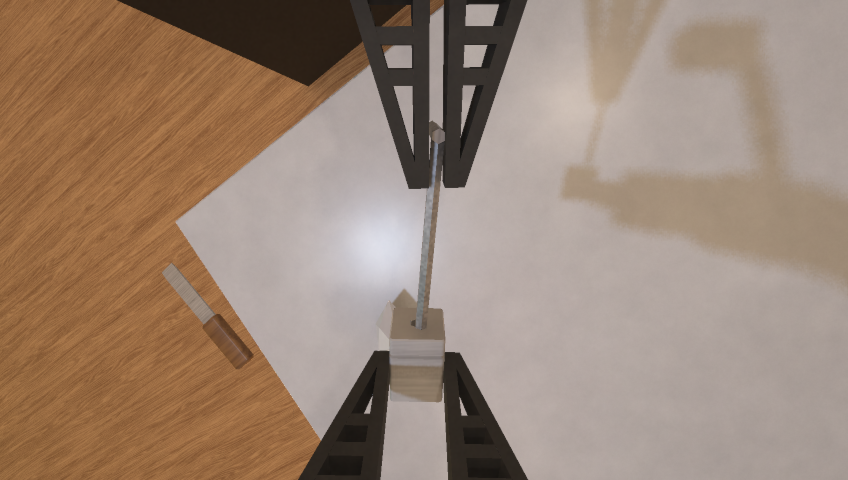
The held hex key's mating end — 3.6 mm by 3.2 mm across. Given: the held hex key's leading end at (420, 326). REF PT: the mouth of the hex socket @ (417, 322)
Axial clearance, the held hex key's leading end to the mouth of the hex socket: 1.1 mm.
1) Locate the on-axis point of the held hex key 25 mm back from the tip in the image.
(428, 247)

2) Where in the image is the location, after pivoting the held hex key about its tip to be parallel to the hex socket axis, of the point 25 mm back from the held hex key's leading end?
(422, 248)

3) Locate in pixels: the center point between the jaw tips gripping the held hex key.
(435, 184)

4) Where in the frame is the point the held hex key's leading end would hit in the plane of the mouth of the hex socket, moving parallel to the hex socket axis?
(420, 330)

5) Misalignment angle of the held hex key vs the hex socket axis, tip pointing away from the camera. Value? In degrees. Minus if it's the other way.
-3

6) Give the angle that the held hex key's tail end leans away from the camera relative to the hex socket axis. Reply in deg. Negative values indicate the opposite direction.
3

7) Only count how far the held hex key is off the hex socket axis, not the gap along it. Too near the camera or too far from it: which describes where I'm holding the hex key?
Too near the camera.

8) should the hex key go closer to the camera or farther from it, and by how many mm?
farther from the camera, 3.6 mm

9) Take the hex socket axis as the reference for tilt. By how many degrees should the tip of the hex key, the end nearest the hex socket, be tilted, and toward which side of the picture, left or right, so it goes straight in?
3° to the right

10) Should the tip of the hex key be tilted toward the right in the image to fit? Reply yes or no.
yes

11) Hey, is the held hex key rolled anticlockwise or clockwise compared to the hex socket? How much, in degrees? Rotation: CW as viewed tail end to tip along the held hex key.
Can't tell exactly from this view: somewhere between 24° clockwise and 9° anticlockwise. A closer look or another angle would help.

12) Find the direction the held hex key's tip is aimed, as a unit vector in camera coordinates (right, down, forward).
[-0.08, 0.93, 0.35]
